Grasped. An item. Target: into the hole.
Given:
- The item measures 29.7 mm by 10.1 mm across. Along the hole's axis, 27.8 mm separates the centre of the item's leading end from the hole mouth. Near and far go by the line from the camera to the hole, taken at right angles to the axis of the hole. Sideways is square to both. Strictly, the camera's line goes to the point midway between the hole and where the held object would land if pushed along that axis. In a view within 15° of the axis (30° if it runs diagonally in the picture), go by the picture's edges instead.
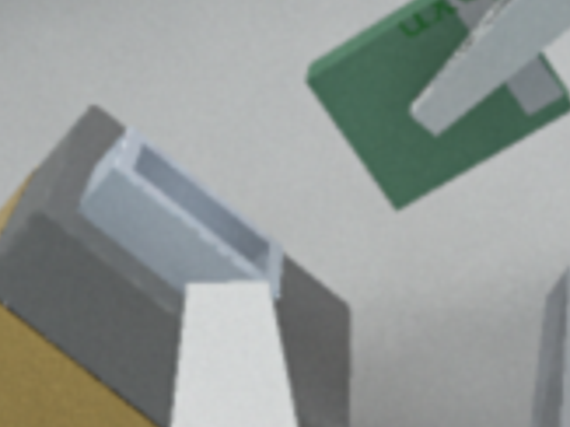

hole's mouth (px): [203, 207]
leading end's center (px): [351, 137]
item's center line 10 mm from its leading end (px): [396, 110]
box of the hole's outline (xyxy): [132, 142, 270, 275]
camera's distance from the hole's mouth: 25.8 cm
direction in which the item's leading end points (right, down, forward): [-0.80, 0.54, 0.25]
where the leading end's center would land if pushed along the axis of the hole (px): [257, 237]
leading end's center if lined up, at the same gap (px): [297, 104]
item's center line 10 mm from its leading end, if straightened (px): [386, 99]
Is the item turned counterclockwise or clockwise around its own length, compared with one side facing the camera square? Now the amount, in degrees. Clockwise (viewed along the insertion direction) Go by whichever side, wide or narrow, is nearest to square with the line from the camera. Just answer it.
counterclockwise, 16°
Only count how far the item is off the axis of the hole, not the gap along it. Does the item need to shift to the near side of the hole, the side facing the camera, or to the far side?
near
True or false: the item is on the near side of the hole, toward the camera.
False
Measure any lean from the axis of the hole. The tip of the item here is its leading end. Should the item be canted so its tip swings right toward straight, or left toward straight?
Right
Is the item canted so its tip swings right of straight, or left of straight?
Left
